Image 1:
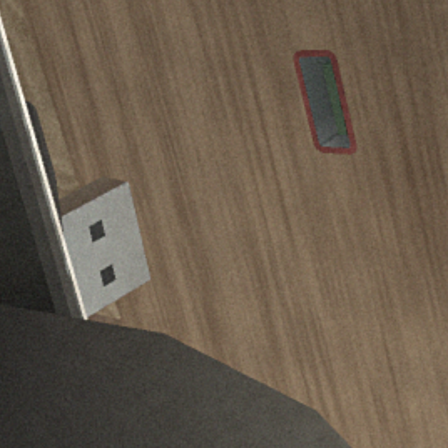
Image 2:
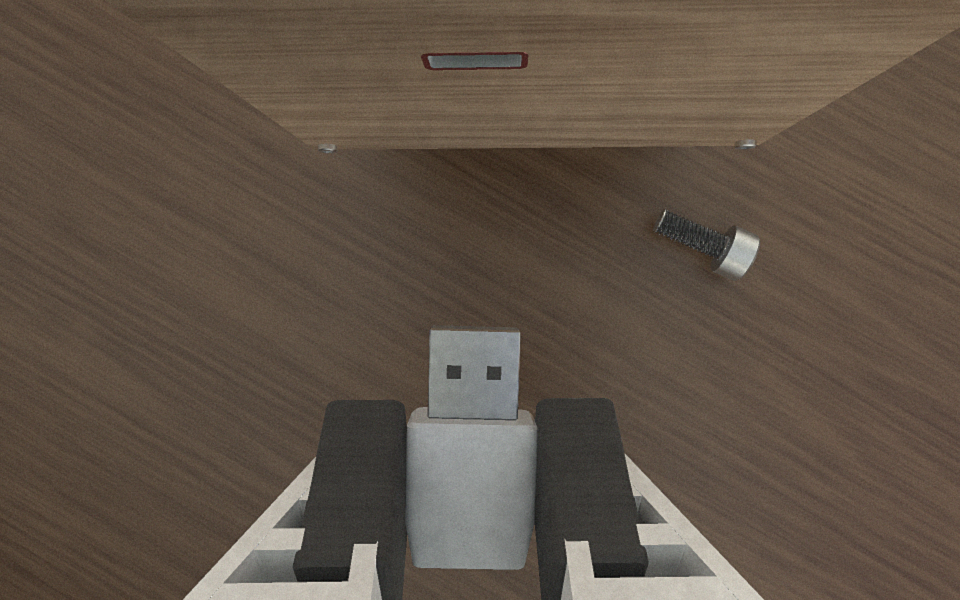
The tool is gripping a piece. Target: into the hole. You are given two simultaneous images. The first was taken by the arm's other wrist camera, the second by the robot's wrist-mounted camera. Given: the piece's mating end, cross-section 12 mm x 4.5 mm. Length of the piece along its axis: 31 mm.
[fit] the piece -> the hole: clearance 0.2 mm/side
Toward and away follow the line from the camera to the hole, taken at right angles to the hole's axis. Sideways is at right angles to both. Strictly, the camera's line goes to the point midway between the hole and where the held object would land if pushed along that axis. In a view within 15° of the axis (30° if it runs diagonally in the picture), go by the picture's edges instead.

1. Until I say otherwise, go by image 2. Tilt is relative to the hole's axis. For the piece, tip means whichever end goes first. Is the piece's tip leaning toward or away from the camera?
It's leaning toward the camera.
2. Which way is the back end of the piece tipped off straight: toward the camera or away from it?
The back end is tipped away from the camera.
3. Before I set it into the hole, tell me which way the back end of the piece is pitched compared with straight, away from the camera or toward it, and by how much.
Away from the camera by 3°
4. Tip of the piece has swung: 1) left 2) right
2
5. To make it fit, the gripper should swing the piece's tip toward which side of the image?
Left
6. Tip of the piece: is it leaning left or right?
Right.
